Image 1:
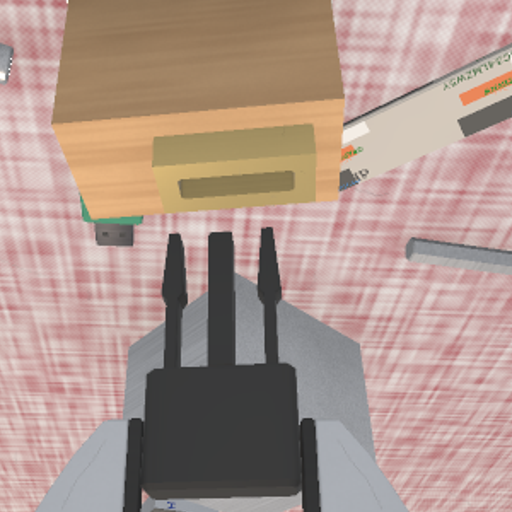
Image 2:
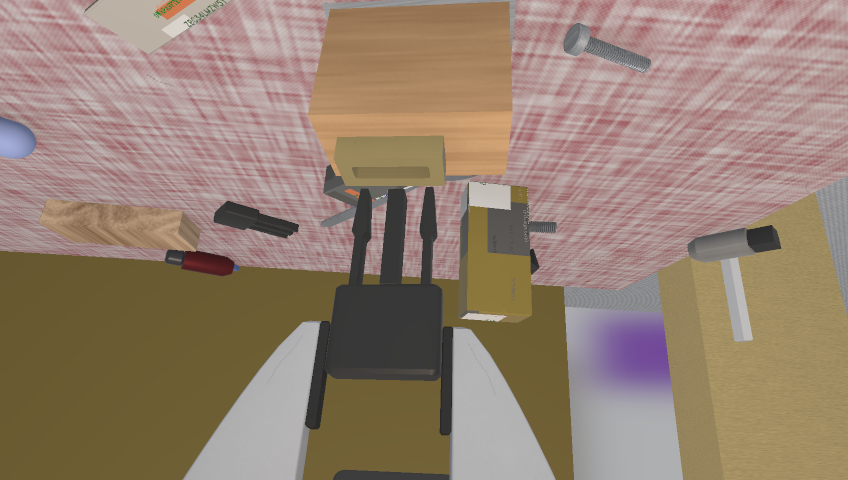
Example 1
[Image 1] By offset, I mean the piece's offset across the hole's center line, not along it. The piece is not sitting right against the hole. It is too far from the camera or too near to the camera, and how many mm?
Too far from the camera, by 4.5 mm.

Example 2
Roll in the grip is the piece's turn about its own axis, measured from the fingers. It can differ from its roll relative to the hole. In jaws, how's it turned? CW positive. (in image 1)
-7°

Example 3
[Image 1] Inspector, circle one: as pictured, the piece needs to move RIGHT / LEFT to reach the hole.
Right

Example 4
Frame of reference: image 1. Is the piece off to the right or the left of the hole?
It's off to the left.

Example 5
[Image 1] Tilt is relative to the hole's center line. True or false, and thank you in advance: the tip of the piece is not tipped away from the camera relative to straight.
True
